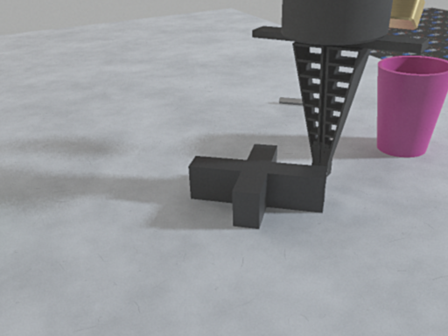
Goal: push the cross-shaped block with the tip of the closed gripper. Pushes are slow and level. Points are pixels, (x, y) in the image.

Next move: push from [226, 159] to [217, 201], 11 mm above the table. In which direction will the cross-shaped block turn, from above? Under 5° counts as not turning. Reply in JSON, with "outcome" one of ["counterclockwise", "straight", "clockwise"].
{"outcome": "counterclockwise"}
